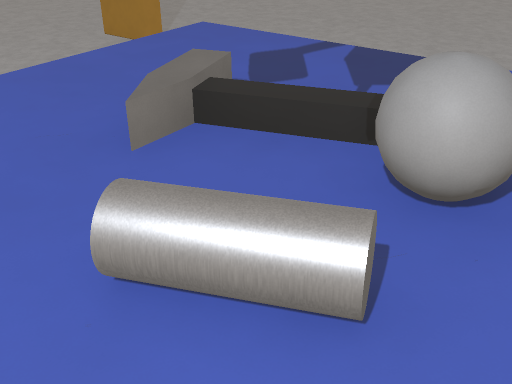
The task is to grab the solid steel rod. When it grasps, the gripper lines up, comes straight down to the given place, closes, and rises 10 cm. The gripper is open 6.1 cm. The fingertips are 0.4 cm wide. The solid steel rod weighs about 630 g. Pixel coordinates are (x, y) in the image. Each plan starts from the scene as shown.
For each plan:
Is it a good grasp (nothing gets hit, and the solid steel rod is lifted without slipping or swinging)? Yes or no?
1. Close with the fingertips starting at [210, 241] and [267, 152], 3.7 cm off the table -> No
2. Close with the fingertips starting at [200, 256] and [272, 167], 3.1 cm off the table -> No
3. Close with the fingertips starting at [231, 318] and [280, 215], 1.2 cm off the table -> Yes
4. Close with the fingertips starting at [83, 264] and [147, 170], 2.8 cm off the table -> No
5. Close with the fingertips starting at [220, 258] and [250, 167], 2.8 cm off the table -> No
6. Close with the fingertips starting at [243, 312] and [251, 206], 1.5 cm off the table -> Yes
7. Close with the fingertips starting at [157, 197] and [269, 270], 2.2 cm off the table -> No
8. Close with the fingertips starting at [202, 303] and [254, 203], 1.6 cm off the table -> Yes
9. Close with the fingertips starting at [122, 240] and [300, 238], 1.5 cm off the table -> No
